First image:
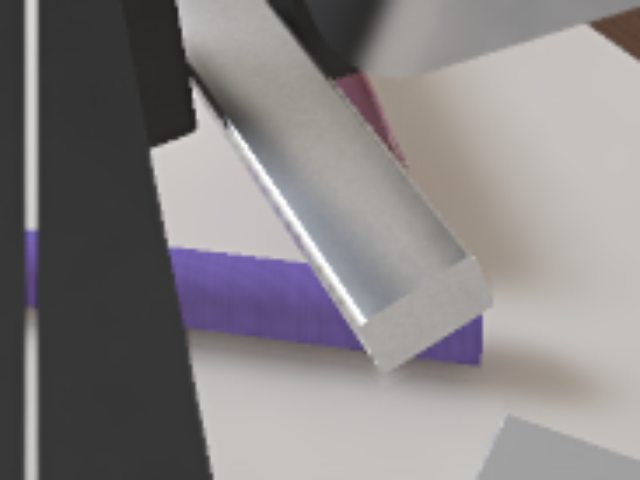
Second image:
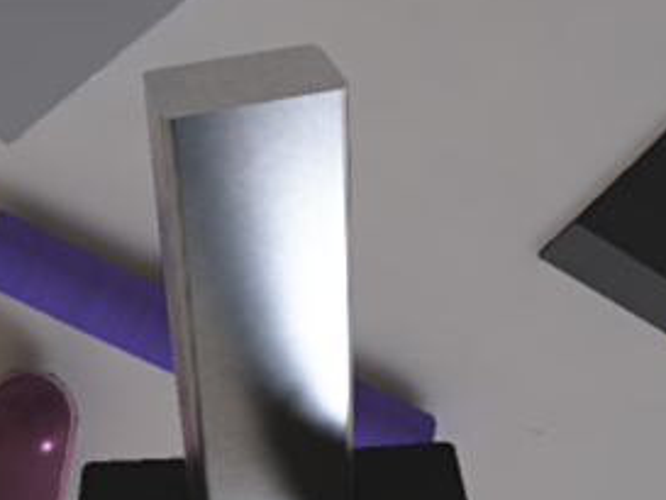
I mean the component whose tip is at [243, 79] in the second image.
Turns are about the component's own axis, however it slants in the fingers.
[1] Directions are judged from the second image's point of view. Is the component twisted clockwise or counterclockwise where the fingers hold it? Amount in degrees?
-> 13 degrees counterclockwise
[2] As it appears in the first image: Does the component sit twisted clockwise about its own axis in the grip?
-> no
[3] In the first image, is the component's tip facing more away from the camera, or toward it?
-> toward
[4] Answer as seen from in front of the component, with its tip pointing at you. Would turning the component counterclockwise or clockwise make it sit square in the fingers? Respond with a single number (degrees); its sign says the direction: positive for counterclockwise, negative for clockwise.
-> -13
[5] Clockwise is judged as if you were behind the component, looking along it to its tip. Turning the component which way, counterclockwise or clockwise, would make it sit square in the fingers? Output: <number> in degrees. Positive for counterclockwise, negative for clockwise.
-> 13
